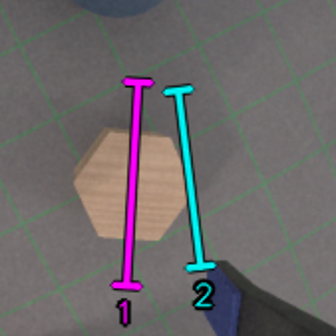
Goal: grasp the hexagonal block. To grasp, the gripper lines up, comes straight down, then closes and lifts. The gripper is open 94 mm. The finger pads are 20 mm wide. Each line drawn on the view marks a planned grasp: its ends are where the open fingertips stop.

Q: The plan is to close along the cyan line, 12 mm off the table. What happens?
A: It slips out as the fingers close.
